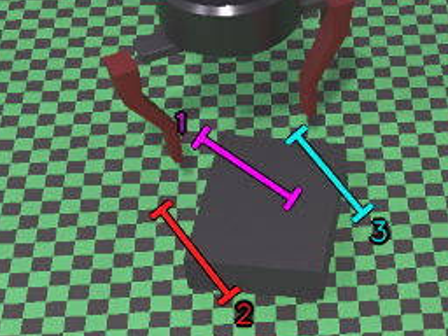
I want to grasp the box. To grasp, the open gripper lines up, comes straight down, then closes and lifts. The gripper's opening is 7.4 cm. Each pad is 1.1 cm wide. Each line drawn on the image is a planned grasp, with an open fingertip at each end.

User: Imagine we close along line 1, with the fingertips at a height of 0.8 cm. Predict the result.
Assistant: A finger hits the box on the way in.
